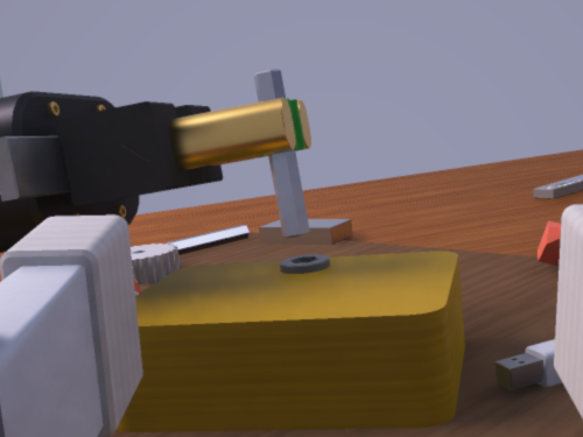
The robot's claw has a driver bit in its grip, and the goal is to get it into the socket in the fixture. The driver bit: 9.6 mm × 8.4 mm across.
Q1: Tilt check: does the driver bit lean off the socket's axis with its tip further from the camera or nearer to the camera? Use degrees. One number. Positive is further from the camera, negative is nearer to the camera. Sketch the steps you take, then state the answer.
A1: If it were straight, the driver bit would be seen about 79° from end-on
It's seen about 86° from end-on
Its tail end leans 86 - 79 = 7° further from the camera, so its tip points nearer to the camera
Answer: -7
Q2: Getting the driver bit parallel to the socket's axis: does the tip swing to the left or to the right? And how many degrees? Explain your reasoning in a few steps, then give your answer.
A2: Tip at (296, 235)
50 mm back along its center line: (270, 89)
If it were straight, that would be at (279, 87)
The difference has a component of 10.0 px to the left
At about 3.01 px/mm, that's 10.0 / 3.01 = 3.3 mm
Its tail end leans asin(3.3 / 50) = 4° that way, so its tip points to the right
Answer: 4° left
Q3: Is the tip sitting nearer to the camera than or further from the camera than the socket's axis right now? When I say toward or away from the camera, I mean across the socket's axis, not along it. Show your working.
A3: Tip at (296, 235), socket at (304, 259)
Gap along the axis ≈ 10.2 mm
Pushed straight in, it lands at (300, 264)
Its miss has a component of 4.3 px nearer to the camera
Scale that way ≈ 0.62 px/mm
Offset = 4.3 / 0.62 = 6.9 mm
Answer: nearer
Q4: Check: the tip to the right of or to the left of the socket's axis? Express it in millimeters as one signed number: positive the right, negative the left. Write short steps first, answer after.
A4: Tip at (296, 235), socket at (304, 259)
Gap along the axis ≈ 10.2 mm
Pushed straight in, it lands at (300, 264)
Its miss has a component of 4.8 px to the left
Scale that way ≈ 2.88 px/mm
Offset = 4.8 / 2.88 = 1.7 mm
Answer: -1.7
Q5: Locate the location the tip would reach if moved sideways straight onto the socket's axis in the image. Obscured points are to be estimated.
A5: (301, 231)
